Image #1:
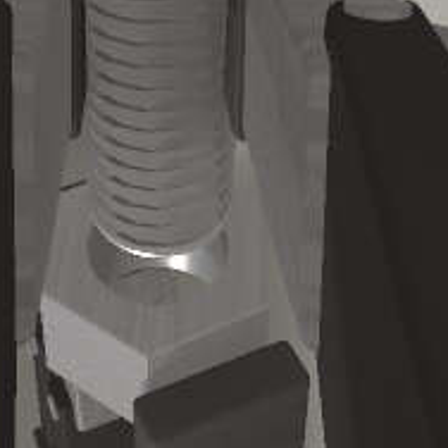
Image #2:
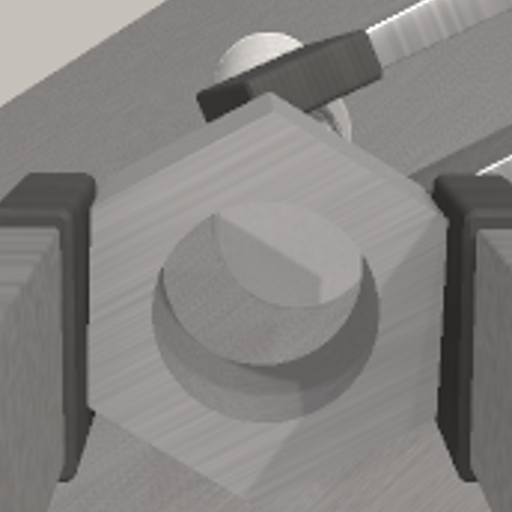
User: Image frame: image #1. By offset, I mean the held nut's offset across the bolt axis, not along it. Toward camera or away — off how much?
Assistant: 4.4 mm away from the camera.
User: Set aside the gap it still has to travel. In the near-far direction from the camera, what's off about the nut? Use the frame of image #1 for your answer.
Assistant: It's too far from the camera.
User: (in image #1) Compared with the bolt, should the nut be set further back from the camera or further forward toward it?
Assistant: Further forward
